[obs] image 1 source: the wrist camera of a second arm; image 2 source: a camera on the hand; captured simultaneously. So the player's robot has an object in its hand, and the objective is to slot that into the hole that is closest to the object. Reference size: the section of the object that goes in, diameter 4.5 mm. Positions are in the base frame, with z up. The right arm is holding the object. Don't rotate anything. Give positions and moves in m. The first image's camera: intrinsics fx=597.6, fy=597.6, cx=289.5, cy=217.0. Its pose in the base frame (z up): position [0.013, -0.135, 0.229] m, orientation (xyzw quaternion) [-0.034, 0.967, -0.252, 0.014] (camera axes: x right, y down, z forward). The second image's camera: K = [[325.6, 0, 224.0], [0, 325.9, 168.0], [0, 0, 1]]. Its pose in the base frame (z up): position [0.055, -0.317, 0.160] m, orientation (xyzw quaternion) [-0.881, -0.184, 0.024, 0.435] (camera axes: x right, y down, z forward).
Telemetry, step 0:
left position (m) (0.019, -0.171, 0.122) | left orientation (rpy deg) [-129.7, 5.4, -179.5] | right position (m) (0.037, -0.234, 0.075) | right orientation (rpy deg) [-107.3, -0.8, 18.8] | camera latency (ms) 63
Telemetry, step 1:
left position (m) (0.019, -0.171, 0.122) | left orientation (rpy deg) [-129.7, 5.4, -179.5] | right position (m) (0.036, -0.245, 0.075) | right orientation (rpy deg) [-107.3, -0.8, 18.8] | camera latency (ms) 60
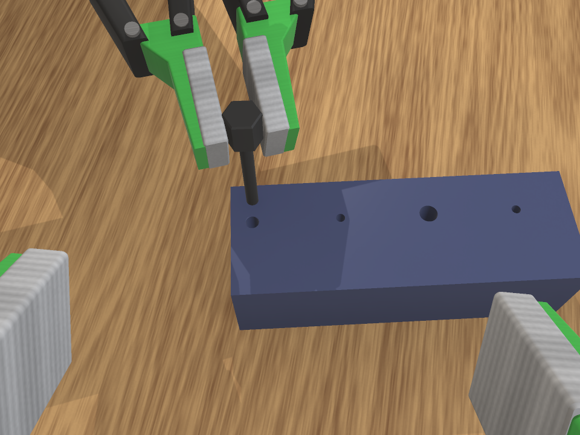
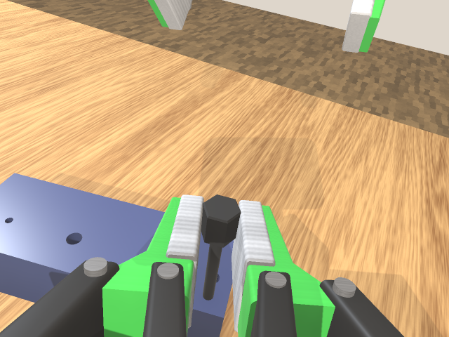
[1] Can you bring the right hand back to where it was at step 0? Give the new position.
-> (0.037, -0.234, 0.075)
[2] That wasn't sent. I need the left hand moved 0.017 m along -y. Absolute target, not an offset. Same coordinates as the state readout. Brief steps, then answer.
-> Now at (0.019, -0.171, 0.122)
Move by (0.000, -0.017, 0.000)
x: 0.019 + 0.000 = 0.019
y: -0.171 - 0.017 = -0.188
z: 0.122 + 0.000 = 0.122
So: (0.019, -0.188, 0.122)
